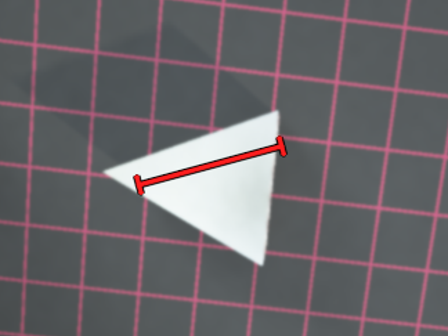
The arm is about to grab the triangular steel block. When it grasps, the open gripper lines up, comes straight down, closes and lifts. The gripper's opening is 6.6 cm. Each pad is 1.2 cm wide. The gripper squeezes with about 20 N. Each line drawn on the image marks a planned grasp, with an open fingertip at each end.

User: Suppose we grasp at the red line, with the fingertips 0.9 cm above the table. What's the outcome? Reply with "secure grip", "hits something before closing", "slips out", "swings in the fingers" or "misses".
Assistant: hits something before closing
